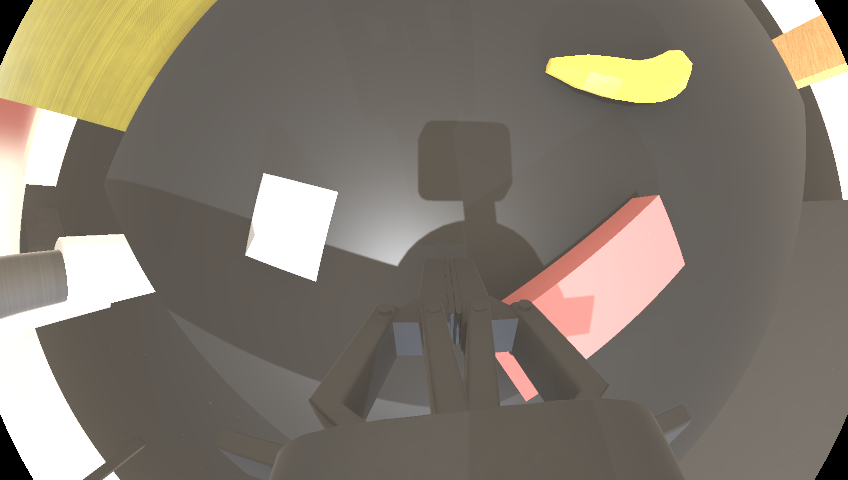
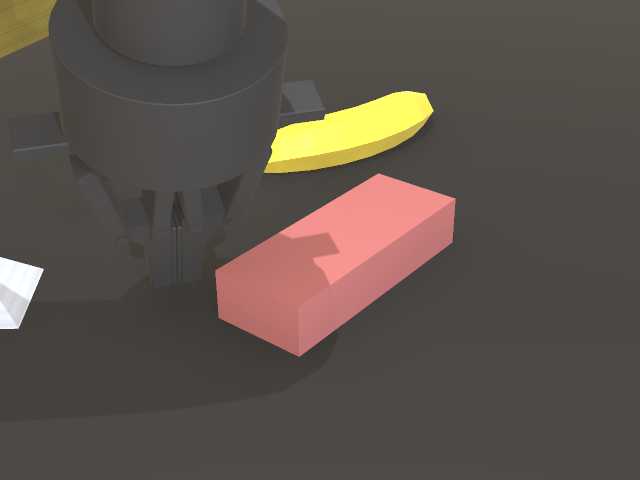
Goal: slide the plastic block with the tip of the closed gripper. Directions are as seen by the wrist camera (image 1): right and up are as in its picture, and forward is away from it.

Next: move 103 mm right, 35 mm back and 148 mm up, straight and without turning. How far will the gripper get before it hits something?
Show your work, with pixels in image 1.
Path of the gripper's tip: (448, 273) to (626, 1)
Height above the table: 11 mm to 38 mm
Nothing is in the way.
Answer: All the way
